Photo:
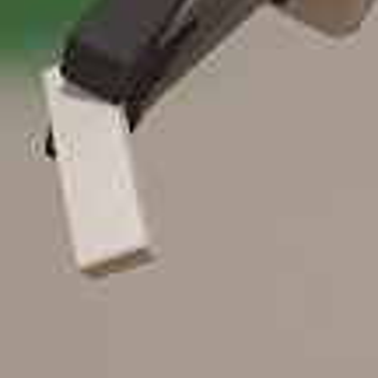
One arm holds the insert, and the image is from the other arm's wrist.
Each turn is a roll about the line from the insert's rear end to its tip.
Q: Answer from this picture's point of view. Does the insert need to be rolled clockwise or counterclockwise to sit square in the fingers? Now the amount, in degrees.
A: 30.0 deg clockwise

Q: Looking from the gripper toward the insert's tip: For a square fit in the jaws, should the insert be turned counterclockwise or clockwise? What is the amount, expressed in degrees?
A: 30.0 deg counterclockwise
